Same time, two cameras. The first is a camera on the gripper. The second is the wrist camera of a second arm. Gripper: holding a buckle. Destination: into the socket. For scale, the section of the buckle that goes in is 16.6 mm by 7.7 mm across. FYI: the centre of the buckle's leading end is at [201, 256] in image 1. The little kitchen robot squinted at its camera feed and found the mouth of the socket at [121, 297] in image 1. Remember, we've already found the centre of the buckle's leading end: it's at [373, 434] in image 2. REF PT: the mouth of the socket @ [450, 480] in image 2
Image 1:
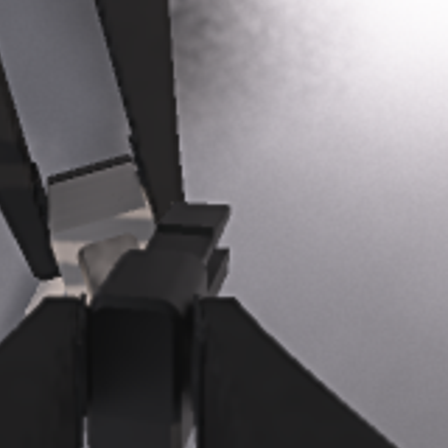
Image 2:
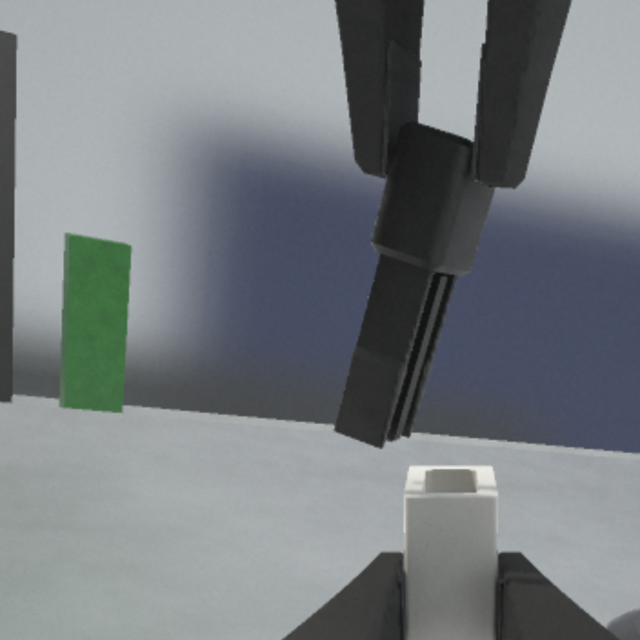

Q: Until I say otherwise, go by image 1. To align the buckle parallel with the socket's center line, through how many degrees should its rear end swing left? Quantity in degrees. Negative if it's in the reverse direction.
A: -17

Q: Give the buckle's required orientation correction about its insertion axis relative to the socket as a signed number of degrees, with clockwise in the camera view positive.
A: -15°

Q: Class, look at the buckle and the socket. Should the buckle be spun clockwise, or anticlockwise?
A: anticlockwise

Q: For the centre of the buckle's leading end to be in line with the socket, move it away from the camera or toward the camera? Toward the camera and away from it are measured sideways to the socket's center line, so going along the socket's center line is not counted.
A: Away

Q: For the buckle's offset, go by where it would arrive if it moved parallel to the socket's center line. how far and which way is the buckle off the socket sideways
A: 12.1 mm right
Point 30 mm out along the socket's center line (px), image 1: [139, 377]
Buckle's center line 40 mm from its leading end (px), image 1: [136, 380]
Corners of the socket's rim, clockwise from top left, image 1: [74, 248], [135, 230], [167, 344], [108, 361]
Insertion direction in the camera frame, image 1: [-0.10, -0.39, 0.92]
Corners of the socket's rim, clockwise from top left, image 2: [425, 469], [476, 469], [479, 493], [422, 493]
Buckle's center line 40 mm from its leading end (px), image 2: [450, 159]
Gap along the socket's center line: 8.5 mm
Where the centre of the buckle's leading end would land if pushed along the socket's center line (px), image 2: [375, 488]
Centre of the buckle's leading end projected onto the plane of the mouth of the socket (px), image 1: [193, 238]
